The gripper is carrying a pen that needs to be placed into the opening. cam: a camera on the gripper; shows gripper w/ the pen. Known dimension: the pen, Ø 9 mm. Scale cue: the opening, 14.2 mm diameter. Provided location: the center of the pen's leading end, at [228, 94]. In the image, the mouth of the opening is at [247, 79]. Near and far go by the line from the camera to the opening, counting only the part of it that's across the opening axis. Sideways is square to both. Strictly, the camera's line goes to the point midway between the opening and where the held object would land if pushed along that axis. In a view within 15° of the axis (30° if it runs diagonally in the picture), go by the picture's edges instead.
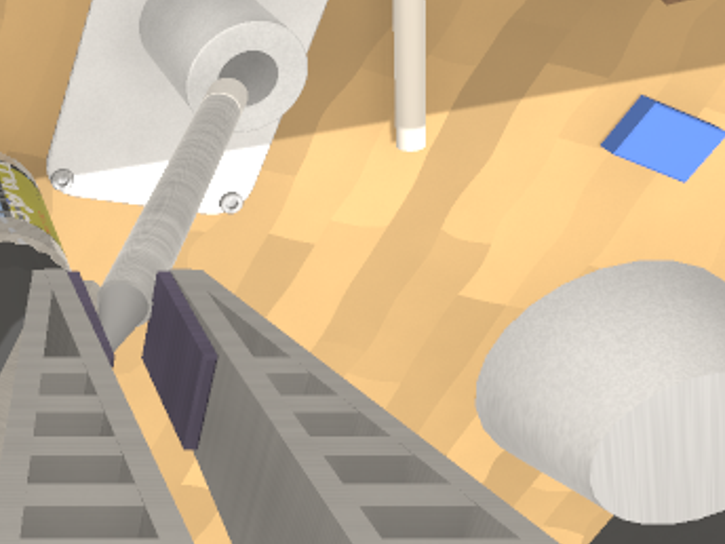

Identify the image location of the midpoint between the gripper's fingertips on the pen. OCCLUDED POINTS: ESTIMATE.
[110, 314]
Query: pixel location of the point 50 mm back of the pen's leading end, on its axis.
[184, 182]
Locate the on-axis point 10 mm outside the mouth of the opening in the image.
[263, 95]
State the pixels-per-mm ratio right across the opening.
4.6
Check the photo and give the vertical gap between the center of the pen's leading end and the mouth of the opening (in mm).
4 mm
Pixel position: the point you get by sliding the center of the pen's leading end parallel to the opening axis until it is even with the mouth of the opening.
[222, 88]
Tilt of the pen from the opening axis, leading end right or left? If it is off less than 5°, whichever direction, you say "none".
Right
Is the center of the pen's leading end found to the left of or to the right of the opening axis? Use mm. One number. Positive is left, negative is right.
5
